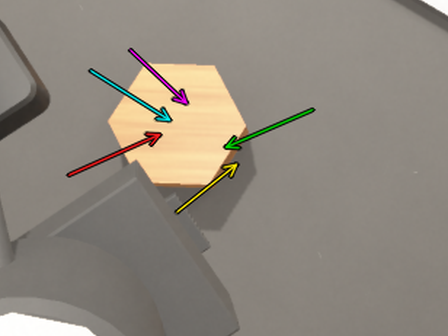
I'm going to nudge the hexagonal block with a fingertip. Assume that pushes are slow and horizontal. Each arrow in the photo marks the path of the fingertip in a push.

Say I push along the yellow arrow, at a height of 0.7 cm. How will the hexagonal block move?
It slides, and turns counterclockwise by about 20° (seen from above).
